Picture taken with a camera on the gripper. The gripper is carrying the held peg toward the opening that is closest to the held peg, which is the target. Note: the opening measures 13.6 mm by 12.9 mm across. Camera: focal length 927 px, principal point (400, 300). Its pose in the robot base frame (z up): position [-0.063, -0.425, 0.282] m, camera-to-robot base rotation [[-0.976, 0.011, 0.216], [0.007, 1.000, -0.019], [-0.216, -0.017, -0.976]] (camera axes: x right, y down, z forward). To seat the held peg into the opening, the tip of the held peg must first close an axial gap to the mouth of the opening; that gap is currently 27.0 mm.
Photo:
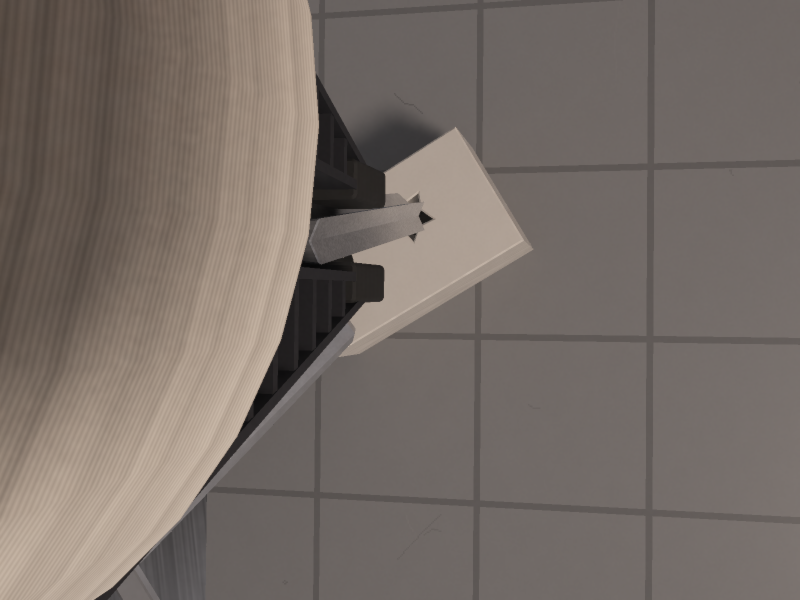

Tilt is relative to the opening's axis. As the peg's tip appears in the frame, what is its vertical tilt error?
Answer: Tip tilted up
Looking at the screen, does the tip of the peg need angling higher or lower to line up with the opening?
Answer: Lower
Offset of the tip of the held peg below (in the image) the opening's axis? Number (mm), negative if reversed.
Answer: +2.7
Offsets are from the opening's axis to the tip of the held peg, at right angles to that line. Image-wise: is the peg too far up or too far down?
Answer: Too far down
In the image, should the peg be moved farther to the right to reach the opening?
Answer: No
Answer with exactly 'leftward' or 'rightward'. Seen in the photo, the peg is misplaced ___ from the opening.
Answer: rightward
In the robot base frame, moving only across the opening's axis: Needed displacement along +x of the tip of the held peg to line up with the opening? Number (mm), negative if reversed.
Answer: +5.1
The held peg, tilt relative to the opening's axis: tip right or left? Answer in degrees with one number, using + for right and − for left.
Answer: -1
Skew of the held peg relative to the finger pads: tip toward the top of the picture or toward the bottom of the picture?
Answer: up
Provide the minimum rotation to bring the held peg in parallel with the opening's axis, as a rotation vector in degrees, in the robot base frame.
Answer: [9, 1, 0]
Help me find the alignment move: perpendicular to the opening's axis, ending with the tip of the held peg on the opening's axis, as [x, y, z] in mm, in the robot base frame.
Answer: [5.1, -2.8, 0.0]
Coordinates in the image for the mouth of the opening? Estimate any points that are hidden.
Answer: (407, 216)
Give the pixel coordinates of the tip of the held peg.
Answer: (405, 215)
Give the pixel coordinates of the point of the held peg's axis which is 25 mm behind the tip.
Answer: (383, 220)
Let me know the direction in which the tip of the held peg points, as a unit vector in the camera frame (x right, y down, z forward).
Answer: [0.20, -0.13, 0.97]
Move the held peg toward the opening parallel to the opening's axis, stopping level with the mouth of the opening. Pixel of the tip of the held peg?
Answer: (426, 226)
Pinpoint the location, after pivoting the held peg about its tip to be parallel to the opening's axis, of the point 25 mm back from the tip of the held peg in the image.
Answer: (382, 204)
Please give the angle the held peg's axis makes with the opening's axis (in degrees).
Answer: 9°
